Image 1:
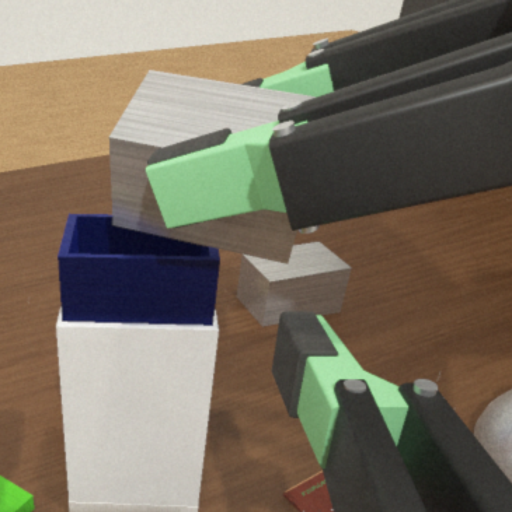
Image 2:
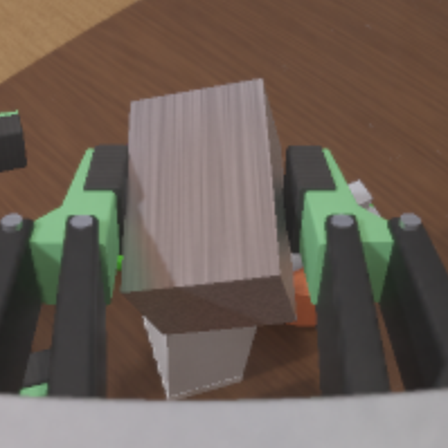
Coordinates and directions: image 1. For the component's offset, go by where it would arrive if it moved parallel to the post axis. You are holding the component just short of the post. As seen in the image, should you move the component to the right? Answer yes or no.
No
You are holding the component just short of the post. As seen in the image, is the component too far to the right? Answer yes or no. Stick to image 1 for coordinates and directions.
Yes
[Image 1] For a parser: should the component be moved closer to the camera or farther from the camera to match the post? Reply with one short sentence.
It should be moved closer to the camera.
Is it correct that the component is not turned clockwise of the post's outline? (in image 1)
No
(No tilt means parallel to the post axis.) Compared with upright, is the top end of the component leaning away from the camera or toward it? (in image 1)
toward
